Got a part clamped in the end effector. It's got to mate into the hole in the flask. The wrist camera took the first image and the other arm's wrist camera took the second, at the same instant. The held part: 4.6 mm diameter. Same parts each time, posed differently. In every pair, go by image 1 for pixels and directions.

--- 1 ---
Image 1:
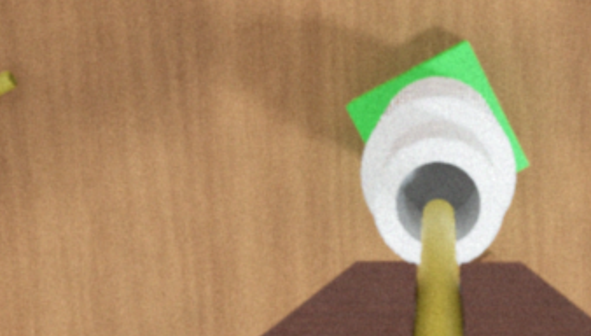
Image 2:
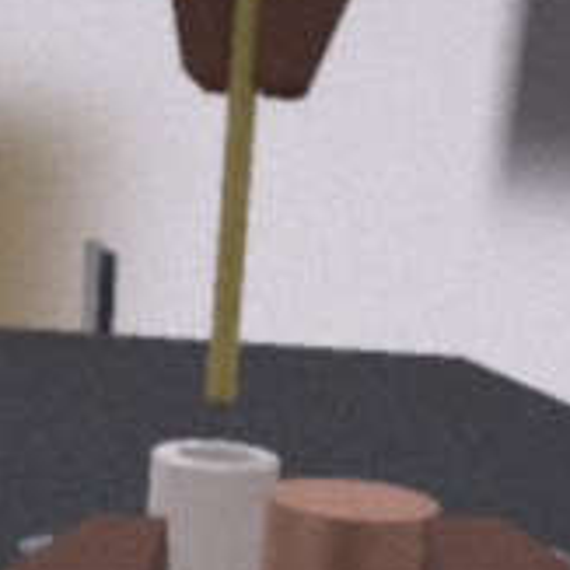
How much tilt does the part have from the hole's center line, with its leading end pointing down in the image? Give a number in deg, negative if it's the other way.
0
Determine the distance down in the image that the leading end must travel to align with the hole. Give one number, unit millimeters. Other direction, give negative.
0
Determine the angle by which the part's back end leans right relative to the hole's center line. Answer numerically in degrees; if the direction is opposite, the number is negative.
0
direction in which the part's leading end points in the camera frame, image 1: [-0.01, -0.27, 0.96]

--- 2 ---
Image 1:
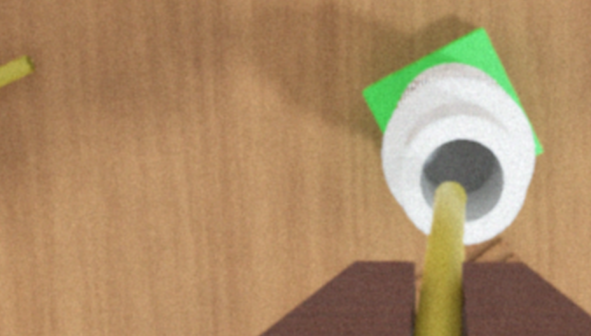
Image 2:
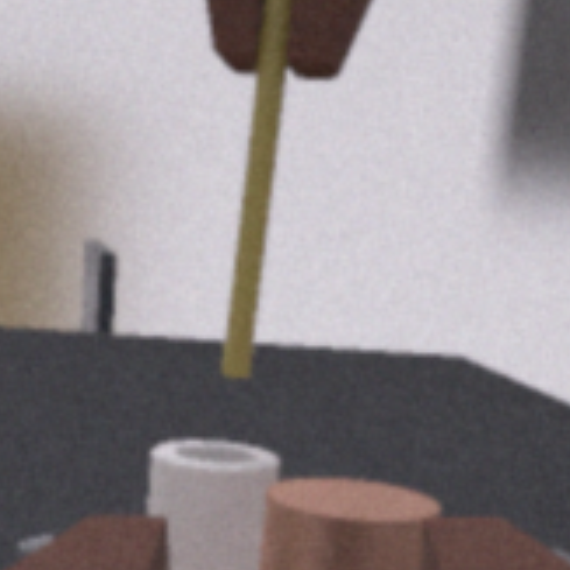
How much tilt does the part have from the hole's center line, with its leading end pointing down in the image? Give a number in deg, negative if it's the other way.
-3
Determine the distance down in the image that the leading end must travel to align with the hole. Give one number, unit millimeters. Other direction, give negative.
0
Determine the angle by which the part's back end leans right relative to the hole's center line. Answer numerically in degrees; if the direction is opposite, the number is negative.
-2
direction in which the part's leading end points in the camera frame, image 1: [0.02, -0.32, 0.95]

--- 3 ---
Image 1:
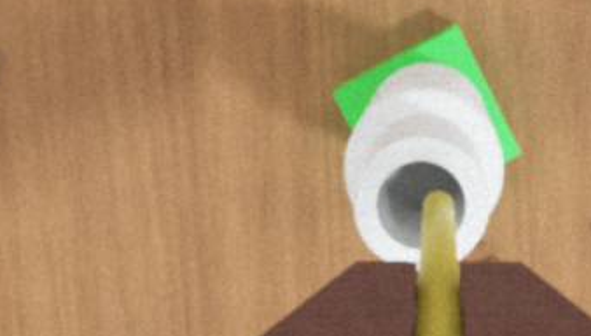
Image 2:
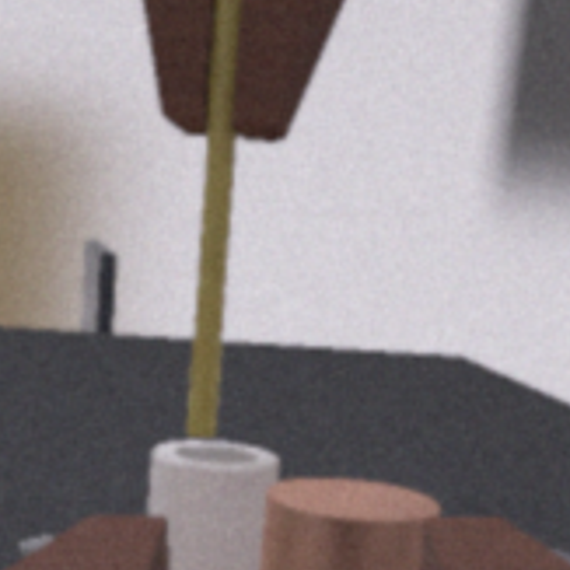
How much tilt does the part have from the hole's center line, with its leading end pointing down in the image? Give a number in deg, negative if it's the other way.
0
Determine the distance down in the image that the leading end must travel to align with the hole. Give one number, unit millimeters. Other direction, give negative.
1
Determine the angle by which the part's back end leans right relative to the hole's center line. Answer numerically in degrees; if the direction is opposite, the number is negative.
0
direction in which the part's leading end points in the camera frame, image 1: [-0.01, -0.29, 0.96]

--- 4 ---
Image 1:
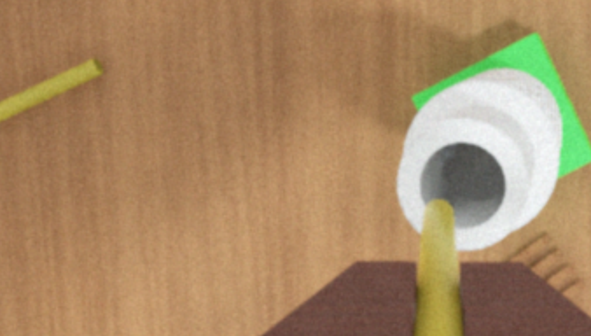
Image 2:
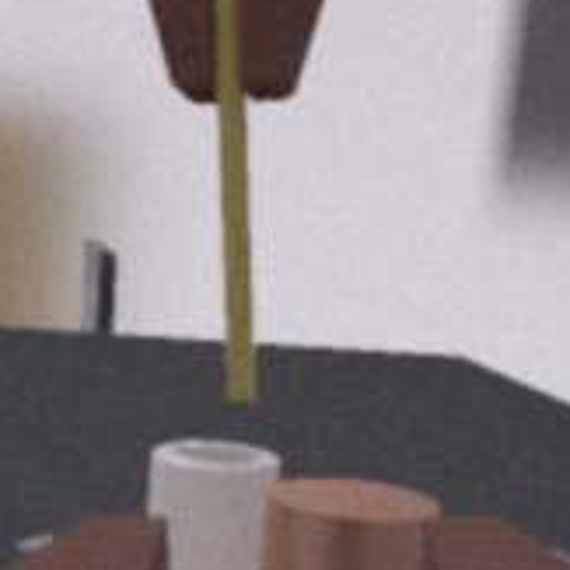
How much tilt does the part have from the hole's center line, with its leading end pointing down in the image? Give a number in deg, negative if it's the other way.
-1
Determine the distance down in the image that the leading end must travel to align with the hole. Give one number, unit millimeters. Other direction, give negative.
-3
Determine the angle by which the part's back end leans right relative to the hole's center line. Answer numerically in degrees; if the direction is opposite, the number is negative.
7
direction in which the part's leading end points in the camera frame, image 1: [-0.01, -0.27, 0.96]
